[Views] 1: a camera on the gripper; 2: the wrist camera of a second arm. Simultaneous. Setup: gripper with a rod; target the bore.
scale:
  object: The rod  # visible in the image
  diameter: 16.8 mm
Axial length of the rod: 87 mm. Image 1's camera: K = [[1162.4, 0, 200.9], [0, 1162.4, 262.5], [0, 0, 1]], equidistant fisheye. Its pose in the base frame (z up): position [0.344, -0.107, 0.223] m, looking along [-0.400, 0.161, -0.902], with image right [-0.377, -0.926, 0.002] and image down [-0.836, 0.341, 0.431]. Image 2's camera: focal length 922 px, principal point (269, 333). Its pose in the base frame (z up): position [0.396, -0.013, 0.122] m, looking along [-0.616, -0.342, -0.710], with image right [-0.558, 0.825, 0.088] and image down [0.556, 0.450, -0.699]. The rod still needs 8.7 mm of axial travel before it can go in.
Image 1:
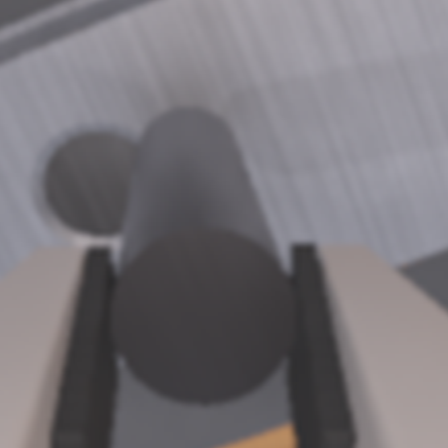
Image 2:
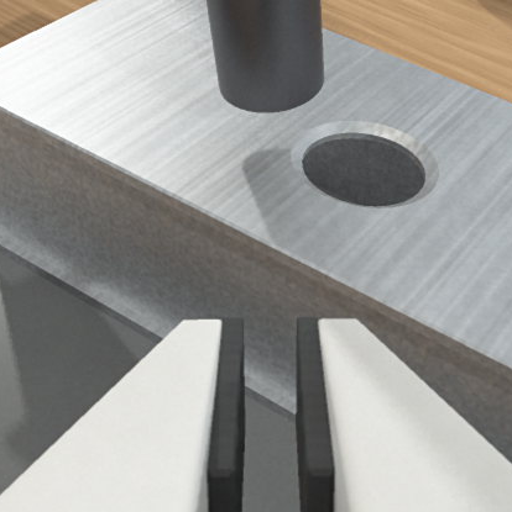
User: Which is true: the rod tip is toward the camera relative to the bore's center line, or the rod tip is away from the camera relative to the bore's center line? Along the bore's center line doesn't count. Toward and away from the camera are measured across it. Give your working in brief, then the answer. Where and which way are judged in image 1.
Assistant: Image 1: tip at (188, 157), bore at (99, 188)
Image 2: tip at (271, 80), bore at (365, 161)
Let g be the gap along the axis, d the offset away from image 1's camera, and s the offset to the right in image 1
s ≈ 14.0 mm
In image 1 it looks -7.8 mm out along the axis: 0.38 g + 0.92 d - 0.09 s = -7.8
In image 2 it looks 9.9 mm out along the axis: 0.83 g + 0.33 d + 0.45 s = 9.9
Solving: g = 8.6 mm, d = -10.6 mm
Answer: toward

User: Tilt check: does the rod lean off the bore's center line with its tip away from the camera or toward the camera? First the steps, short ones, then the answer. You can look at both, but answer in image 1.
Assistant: Tip at (188, 157)
50 mm back along its center line: (194, 226)
If it were straight, that would be at (184, 299)
The difference has a component of 70.6 px toward the camera
At about 7.45 px/mm, that's 70.6 / 7.45 = 9.5 mm
Its back end leans asin(9.5 / 50) = 11° that way, so its tip points away from the camera
Answer: away
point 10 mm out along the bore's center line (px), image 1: (94, 210)
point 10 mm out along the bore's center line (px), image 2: (375, 107)
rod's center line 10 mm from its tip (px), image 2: (266, 24)
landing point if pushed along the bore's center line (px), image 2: (266, 127)
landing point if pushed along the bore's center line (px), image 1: (188, 139)
